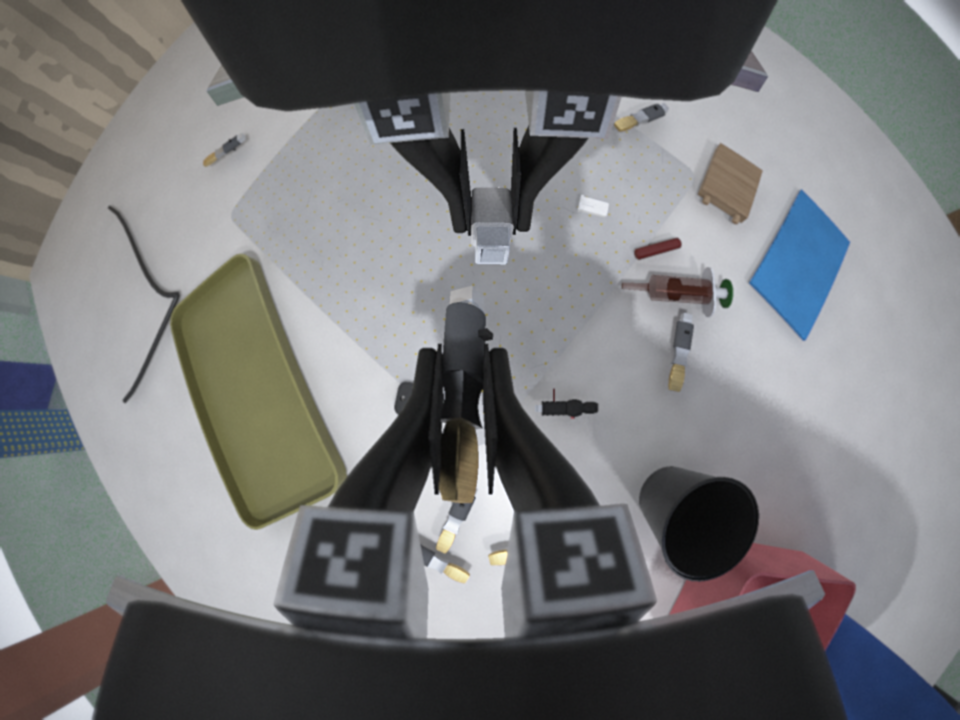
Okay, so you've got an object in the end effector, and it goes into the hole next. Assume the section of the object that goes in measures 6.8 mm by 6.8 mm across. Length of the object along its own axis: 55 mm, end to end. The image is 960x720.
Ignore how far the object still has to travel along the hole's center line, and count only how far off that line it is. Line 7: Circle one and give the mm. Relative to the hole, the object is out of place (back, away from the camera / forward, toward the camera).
Forward, toward the camera, 7 mm

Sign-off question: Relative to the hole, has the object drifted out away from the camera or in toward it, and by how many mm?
In toward the camera, 7 mm

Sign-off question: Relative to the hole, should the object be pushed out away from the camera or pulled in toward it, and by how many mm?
Out away from the camera, 7 mm

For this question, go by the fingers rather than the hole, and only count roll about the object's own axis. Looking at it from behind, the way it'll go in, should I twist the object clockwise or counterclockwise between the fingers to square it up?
clockwise

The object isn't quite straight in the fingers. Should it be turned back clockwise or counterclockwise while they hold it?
It should be turned back clockwise, 29 degrees.

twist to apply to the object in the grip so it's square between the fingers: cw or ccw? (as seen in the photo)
cw

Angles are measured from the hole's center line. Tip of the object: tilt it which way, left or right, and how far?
2° to the left

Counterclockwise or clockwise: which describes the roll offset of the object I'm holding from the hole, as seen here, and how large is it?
Counterclockwise, 29°.

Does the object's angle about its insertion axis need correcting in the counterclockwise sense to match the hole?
No.

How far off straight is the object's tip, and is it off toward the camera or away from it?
4°, away from the camera

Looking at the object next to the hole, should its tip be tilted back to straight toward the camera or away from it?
Its tip should be tilted back toward the camera.

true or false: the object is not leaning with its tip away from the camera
false

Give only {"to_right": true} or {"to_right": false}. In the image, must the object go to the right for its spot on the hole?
{"to_right": true}

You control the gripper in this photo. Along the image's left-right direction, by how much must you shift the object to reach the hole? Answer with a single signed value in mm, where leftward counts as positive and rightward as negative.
-8 mm
